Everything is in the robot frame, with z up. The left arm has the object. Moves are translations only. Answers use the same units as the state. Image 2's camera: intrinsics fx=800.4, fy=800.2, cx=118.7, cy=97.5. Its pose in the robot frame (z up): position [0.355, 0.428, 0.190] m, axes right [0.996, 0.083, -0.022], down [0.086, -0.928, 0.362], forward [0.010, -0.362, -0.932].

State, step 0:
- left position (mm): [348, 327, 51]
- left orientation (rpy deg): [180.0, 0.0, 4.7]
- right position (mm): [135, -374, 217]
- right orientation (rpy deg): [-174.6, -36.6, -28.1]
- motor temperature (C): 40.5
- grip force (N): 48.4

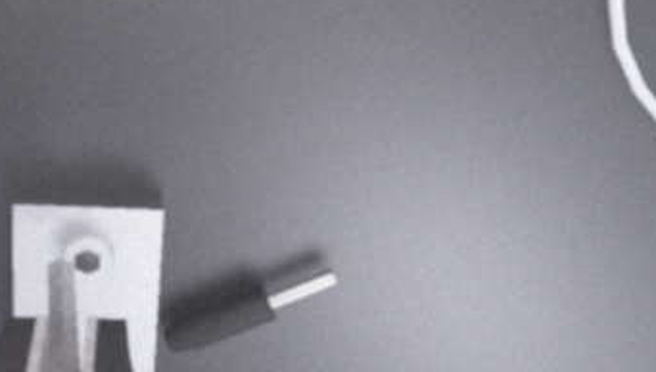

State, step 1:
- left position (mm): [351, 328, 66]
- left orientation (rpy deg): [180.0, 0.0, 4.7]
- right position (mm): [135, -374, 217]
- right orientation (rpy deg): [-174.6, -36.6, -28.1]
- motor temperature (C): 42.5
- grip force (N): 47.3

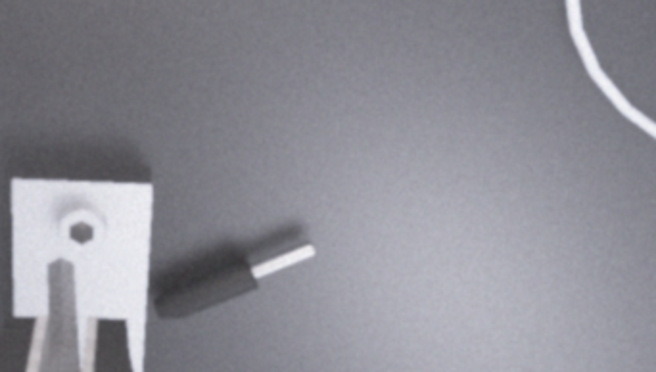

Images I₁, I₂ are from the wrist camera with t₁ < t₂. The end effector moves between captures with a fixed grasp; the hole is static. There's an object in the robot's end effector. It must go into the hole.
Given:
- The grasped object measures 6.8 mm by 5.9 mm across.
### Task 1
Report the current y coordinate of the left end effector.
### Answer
328
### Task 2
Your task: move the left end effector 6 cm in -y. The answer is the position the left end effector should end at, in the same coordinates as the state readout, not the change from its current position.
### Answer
[351, 268, 66]
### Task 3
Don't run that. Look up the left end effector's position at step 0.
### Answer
[348, 327, 51]
